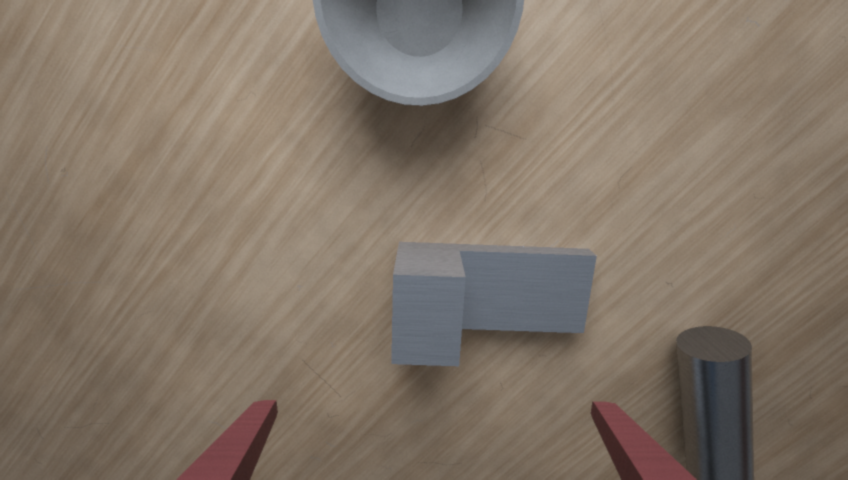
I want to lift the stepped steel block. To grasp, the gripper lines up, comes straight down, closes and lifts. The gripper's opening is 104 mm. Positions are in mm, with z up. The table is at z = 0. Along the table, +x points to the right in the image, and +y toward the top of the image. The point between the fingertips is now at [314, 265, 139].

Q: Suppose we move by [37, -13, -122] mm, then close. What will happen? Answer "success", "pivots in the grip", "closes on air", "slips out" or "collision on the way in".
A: collision on the way in

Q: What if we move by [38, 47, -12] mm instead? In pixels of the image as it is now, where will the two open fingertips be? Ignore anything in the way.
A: [390, 259] and [712, 261]

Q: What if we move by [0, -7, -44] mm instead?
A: [311, 352] and [552, 353]

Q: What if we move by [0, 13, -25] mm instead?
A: [295, 332] and [571, 333]

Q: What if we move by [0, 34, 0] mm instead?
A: [266, 313] and [604, 315]

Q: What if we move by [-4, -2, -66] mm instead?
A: [315, 318] and [532, 319]

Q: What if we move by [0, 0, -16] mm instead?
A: [291, 377] and [575, 378]
